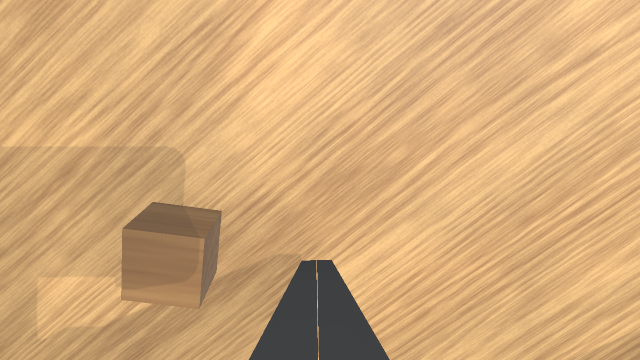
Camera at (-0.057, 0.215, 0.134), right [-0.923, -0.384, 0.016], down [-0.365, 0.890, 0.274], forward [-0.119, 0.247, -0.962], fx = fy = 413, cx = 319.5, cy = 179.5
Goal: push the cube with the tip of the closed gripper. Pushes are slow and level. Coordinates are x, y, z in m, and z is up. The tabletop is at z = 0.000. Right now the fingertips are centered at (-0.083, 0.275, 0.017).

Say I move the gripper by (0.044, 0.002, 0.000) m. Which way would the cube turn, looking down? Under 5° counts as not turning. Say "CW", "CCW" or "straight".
CCW
